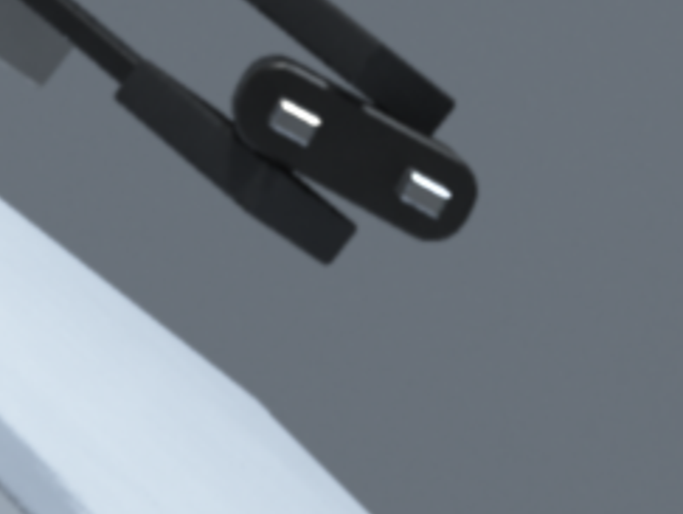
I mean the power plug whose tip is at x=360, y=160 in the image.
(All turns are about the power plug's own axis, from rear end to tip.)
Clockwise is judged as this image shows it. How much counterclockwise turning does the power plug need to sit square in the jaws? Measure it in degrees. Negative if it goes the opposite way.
-9
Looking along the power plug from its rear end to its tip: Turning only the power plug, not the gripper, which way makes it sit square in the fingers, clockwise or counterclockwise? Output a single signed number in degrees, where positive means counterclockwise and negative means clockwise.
9
